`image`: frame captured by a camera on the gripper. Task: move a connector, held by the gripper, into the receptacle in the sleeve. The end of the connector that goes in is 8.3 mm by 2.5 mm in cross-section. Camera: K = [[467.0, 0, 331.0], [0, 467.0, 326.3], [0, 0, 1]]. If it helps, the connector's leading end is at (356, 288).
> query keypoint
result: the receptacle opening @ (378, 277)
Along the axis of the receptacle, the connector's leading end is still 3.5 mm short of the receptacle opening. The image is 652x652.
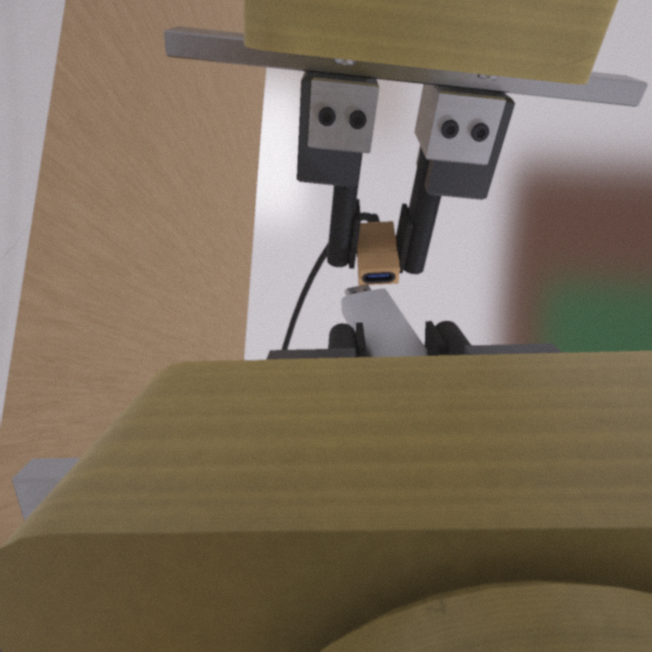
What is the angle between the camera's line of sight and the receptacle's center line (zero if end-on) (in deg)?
46 degrees
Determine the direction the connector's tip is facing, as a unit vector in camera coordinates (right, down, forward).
[-0.27, -0.59, 0.76]
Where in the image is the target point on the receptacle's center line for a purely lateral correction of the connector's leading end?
(379, 285)
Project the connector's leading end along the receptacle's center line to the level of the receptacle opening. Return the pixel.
(356, 280)
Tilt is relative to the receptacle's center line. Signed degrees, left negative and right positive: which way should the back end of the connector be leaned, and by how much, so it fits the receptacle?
-17°
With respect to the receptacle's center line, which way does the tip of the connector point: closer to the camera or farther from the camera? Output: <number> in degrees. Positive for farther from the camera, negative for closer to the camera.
12
